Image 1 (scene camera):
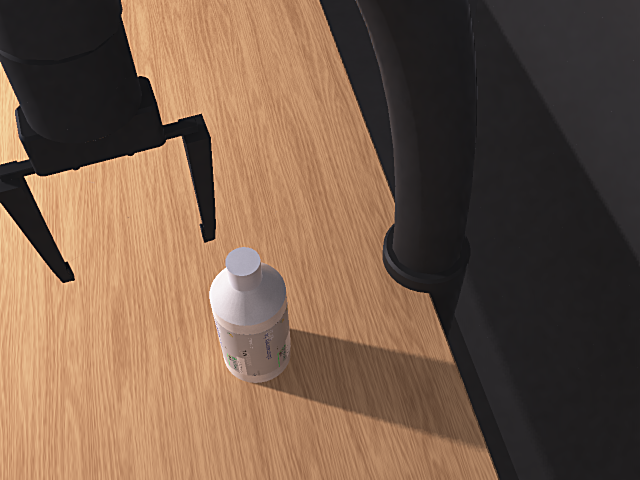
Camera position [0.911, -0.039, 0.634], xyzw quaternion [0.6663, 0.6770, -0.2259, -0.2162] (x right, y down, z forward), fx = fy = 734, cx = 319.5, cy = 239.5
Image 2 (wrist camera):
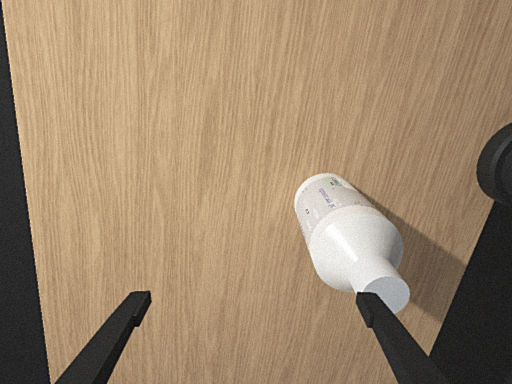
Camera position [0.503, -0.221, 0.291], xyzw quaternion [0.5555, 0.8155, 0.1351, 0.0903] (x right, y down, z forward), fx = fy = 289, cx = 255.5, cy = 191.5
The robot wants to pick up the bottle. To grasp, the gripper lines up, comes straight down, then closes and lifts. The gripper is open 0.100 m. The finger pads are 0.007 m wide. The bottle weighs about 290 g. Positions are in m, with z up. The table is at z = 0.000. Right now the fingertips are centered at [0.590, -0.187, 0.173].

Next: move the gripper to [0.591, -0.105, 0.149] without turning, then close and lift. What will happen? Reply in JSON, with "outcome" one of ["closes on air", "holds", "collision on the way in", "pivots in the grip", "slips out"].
{"outcome": "slips out"}

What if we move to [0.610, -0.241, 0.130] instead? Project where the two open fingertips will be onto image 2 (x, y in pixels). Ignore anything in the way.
[82, 248] and [241, 249]

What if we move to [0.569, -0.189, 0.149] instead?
[173, 235] and [355, 236]

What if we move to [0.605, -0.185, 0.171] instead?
[149, 317] and [344, 318]

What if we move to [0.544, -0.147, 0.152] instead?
[260, 224] and [450, 225]
